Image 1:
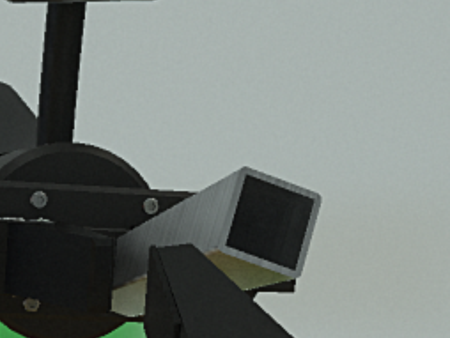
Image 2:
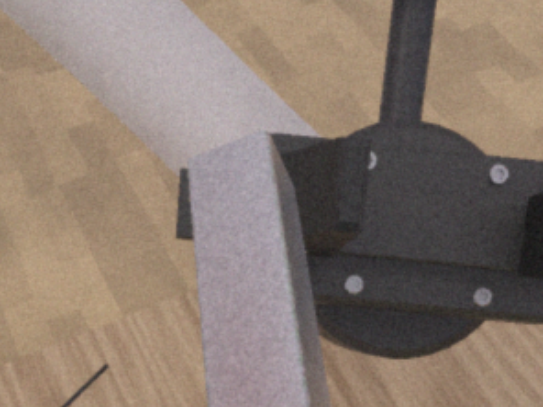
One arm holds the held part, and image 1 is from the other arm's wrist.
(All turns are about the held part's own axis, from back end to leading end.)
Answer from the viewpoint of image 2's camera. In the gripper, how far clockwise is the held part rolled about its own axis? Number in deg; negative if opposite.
-17
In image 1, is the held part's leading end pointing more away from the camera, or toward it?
toward
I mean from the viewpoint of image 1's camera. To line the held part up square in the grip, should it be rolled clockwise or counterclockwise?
counterclockwise
